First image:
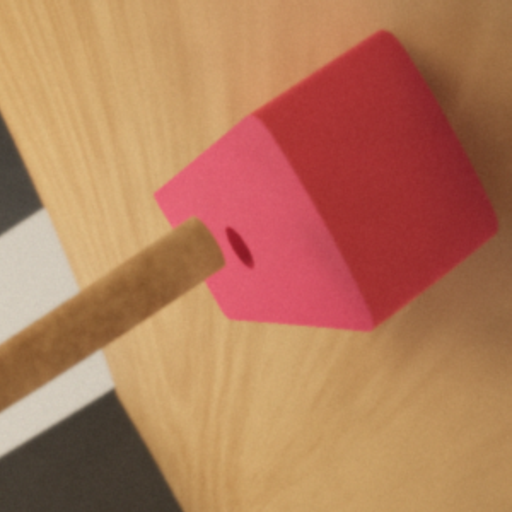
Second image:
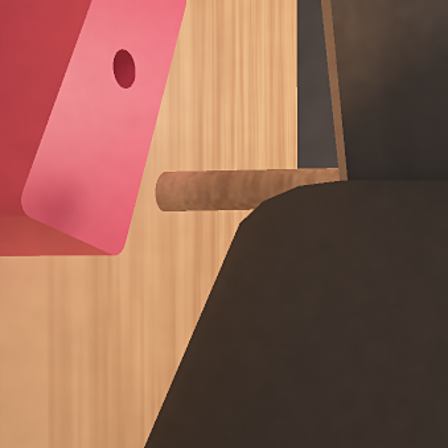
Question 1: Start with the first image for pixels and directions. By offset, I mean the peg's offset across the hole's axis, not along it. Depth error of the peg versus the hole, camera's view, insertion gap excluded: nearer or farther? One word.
nearer
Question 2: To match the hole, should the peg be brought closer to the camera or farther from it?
Farther
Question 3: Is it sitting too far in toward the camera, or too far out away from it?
Too far in toward the camera
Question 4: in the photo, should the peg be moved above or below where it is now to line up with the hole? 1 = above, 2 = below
2
